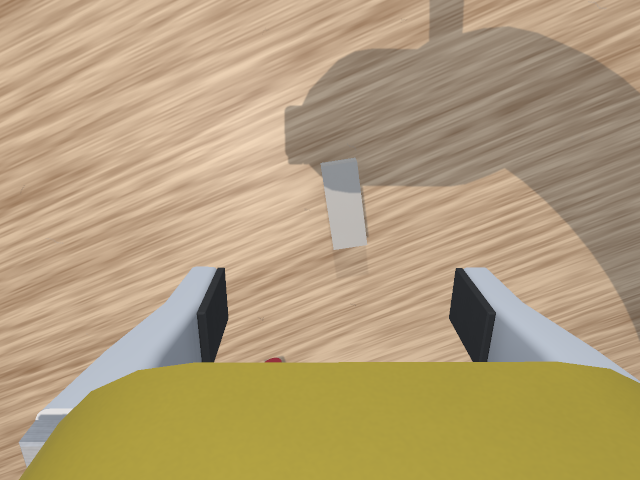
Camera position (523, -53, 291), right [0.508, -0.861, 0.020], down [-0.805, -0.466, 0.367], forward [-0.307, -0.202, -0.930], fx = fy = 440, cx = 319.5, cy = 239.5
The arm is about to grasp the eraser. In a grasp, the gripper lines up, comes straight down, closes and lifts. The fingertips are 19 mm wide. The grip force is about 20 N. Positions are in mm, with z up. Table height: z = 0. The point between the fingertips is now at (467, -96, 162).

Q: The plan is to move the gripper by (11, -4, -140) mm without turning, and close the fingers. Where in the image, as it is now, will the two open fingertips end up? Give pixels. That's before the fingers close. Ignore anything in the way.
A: (280, 173) and (400, 174)

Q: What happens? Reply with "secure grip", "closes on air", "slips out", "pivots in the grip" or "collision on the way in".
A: closes on air

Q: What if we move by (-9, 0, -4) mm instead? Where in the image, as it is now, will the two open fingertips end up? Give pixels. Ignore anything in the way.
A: (216, 309) and (432, 309)

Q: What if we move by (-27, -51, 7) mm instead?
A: (317, 422) and (523, 421)

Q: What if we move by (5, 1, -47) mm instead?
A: (250, 229) and (424, 230)

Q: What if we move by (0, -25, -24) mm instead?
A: (296, 292) and (485, 292)

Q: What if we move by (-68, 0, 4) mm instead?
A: (144, 438) and (345, 437)

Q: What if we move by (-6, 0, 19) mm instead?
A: (206, 338) and (458, 338)

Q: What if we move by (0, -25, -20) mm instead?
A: (295, 297) and (488, 297)

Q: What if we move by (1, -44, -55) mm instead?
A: (333, 277) and (493, 277)
